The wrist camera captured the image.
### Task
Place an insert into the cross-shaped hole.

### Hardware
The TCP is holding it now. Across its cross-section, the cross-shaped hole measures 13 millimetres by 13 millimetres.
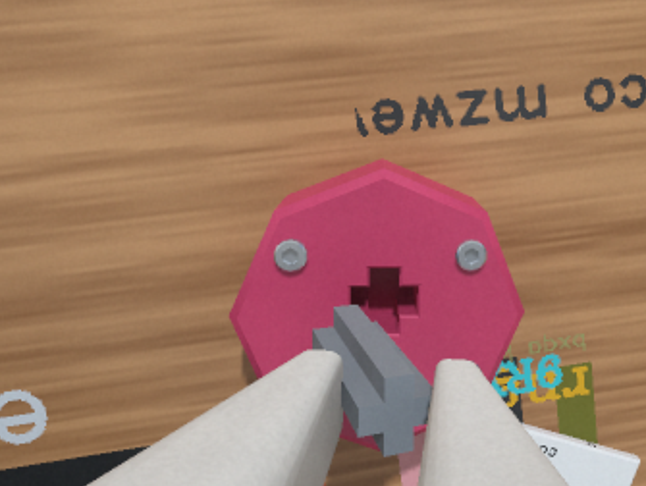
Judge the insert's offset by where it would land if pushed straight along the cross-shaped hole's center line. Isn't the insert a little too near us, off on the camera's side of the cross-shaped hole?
No
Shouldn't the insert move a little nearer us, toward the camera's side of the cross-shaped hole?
Yes
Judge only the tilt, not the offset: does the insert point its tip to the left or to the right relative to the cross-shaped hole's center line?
left
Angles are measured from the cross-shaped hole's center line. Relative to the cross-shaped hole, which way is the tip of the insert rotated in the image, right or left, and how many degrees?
Left, 16 degrees
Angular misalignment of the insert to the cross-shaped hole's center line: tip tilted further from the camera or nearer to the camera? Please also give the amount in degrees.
1 degree nearer
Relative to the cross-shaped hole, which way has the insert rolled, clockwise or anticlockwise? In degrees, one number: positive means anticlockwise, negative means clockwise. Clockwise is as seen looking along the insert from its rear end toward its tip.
1
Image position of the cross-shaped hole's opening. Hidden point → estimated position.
[383, 301]
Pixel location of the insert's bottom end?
[345, 336]
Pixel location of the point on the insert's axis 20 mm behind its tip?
[377, 383]
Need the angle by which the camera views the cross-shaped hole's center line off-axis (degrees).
17
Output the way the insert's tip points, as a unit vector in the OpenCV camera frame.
[-0.42, -0.16, 0.89]
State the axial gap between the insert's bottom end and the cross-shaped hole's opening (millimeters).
10
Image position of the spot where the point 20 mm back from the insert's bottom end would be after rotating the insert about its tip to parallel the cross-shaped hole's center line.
[340, 383]
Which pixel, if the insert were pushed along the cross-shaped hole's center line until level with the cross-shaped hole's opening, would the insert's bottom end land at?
[346, 318]
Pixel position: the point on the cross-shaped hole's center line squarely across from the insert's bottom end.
[385, 318]
